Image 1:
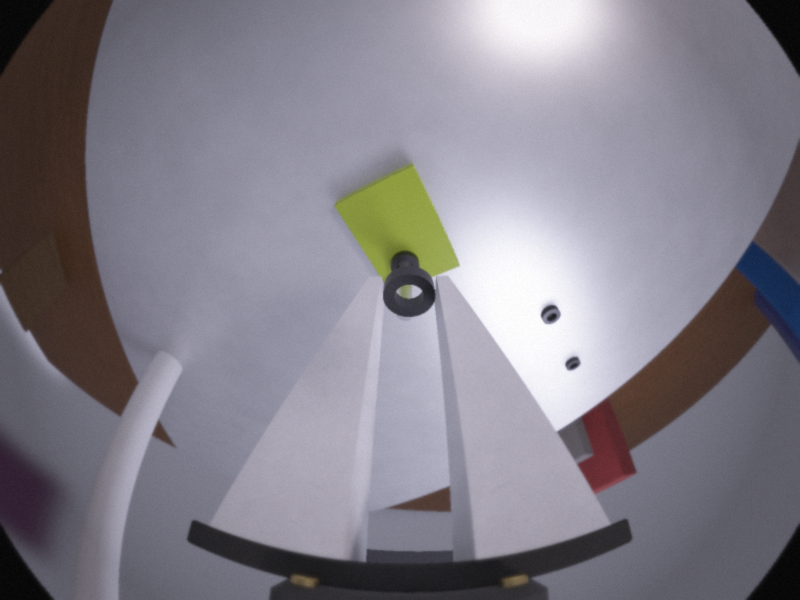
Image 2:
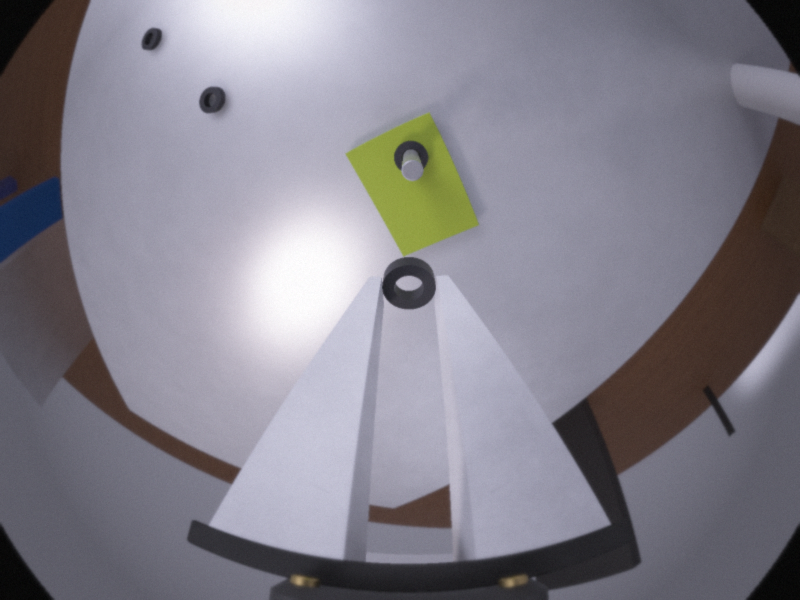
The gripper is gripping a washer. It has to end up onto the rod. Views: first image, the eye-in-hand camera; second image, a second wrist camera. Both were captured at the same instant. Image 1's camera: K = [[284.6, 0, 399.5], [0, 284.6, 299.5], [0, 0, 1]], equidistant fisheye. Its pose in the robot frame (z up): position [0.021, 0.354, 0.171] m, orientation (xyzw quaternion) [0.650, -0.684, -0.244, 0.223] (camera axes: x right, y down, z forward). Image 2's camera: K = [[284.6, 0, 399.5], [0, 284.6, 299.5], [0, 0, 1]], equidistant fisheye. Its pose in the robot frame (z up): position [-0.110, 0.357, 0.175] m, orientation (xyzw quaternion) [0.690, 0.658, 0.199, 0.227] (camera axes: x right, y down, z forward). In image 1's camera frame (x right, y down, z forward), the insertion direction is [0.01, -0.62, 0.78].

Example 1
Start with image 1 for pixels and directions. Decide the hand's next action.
Shift the washer 2.0 mm left and 40.2 mm away from the camera. Then slide it straight on.
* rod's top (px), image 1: [405, 315]
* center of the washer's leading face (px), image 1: [409, 287]
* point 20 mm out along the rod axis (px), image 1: [405, 340]
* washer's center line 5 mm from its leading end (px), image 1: [409, 294]
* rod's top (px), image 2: [412, 170]
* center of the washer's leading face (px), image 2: [408, 279]
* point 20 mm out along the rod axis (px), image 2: [413, 178]
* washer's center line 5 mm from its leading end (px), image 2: [409, 285]
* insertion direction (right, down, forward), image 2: [0.03, -0.58, 0.82]
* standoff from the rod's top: 26.8 mm
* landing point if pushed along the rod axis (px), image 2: [408, 251]
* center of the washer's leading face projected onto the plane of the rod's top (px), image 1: [408, 255]
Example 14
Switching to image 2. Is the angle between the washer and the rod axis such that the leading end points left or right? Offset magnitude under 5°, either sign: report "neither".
neither
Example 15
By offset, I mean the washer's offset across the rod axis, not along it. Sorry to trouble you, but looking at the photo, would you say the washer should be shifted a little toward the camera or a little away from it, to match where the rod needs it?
toward
